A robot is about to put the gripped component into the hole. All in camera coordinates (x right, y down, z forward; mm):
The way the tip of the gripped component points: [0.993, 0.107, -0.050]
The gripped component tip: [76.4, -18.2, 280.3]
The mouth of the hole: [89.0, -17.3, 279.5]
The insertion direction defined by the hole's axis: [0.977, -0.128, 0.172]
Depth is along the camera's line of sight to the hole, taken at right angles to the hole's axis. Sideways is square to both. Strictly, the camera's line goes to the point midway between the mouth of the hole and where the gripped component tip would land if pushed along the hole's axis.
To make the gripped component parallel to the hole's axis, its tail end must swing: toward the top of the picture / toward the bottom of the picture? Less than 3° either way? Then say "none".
down
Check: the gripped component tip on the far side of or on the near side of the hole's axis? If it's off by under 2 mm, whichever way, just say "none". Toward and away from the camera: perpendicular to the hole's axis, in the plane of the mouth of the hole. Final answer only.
far side
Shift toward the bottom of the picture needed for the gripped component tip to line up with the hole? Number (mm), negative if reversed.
2.4
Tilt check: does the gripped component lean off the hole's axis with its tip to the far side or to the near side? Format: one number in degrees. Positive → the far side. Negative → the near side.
-13.2
